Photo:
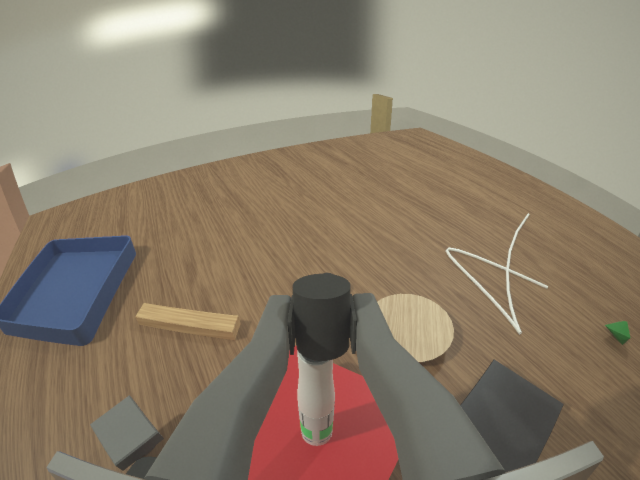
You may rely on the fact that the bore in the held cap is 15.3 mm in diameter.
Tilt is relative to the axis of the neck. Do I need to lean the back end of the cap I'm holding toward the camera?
Yes.
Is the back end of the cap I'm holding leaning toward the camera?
No.
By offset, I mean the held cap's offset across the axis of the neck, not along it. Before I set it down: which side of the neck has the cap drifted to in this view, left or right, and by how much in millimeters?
Right, 2.8 millimeters
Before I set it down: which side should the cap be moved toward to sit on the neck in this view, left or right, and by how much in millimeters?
Left, 2.8 millimeters
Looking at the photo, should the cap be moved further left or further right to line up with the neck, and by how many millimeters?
Further left, 2.8 mm
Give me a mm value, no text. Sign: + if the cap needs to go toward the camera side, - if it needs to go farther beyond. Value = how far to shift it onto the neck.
-2.9
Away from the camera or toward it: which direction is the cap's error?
Toward the camera.
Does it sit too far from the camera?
No.
